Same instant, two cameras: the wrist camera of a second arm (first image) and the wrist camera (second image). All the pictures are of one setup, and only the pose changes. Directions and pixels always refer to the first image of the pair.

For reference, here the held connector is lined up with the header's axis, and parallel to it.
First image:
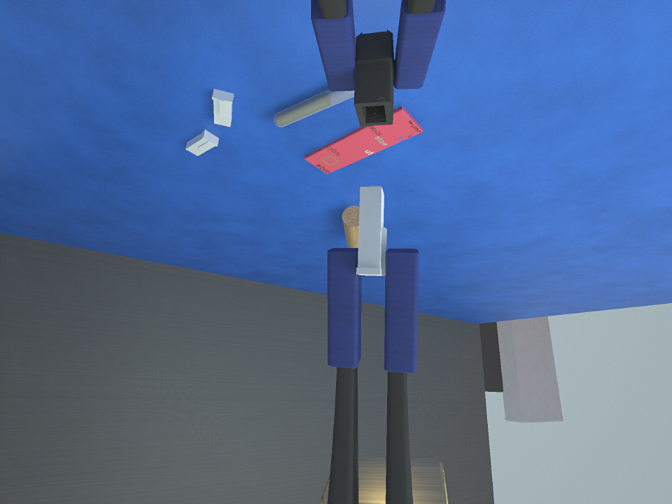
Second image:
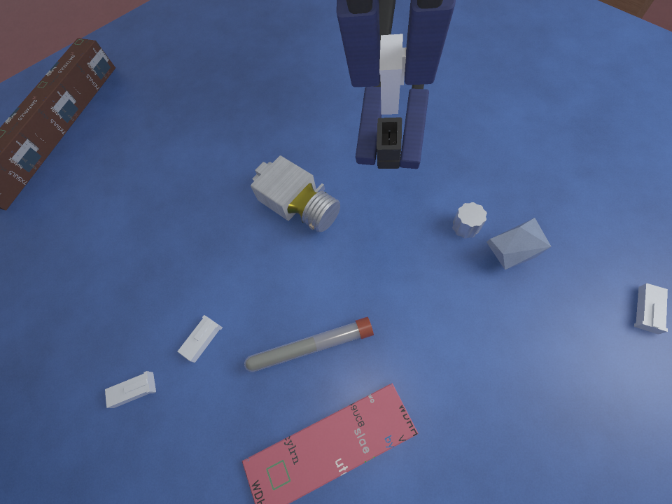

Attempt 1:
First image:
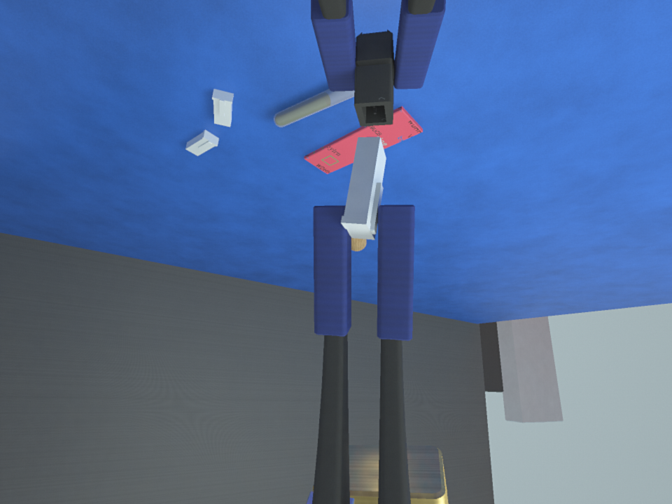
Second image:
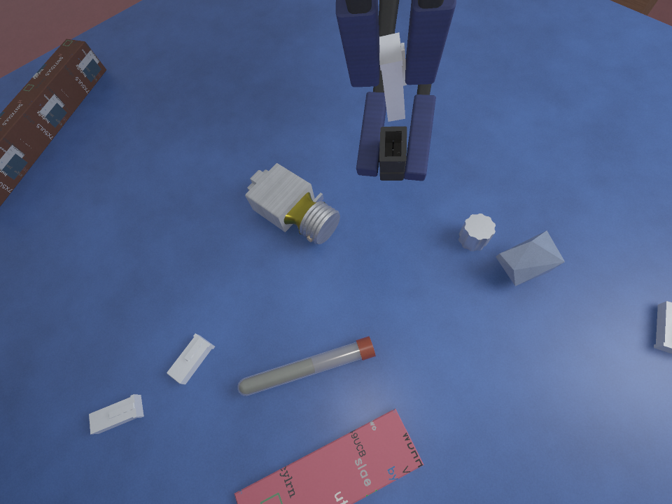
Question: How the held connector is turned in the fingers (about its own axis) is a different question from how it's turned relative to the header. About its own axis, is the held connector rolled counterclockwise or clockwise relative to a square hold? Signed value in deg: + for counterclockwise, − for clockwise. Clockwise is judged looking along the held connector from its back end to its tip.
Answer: +5.4
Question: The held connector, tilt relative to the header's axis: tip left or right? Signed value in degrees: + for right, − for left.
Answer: +7.0
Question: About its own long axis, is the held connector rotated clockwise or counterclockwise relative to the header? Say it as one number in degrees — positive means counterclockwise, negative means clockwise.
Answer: +6.0
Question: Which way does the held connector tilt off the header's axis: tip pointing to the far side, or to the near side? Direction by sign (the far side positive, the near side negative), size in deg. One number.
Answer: +10.5
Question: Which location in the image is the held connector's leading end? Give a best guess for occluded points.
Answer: (372, 147)
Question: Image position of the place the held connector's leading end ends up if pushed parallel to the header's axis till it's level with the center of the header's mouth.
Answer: (373, 103)
